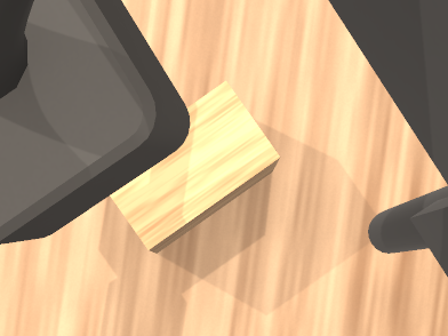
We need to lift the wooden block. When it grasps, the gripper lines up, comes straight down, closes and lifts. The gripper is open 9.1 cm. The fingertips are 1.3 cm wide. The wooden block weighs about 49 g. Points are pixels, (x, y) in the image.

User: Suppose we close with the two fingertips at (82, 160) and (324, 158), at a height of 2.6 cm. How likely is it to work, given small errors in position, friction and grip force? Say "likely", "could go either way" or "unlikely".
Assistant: could go either way
